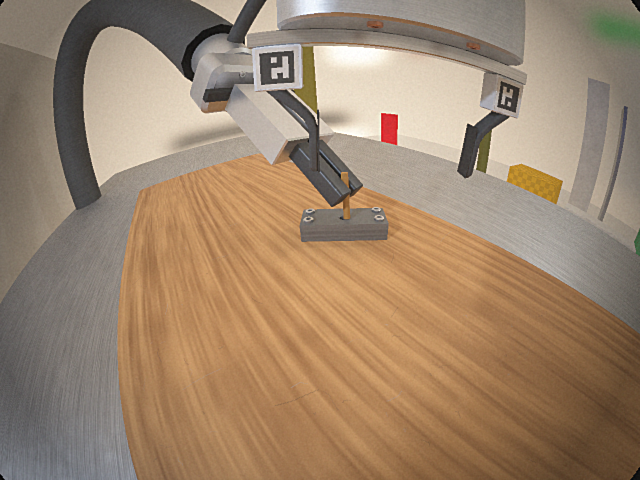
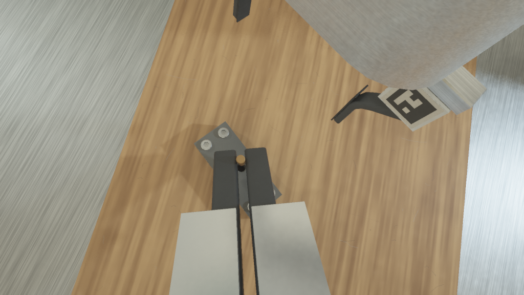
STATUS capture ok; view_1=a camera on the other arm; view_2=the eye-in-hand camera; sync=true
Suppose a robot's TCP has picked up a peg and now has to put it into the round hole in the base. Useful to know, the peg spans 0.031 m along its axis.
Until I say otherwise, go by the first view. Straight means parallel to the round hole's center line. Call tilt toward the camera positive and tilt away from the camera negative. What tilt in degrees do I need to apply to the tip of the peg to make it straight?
-6.0°
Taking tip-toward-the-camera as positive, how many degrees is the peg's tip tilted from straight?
6.0 degrees
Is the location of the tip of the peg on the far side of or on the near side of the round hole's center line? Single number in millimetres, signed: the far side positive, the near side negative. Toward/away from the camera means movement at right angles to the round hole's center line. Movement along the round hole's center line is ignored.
-2.1
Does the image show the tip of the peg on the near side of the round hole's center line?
yes
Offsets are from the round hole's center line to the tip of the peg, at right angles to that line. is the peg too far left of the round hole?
no
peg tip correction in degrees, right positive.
-2.3
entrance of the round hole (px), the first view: [343, 217]
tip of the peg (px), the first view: [347, 218]
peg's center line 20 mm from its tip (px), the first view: [345, 189]
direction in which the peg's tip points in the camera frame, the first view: [0.09, 0.89, 0.44]
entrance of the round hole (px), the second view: [241, 167]
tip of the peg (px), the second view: [241, 162]
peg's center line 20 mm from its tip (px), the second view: [241, 160]
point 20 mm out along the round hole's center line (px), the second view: [242, 163]
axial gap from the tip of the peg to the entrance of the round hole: 0.4 mm
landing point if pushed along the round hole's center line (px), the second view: [241, 162]
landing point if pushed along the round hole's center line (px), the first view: [347, 218]
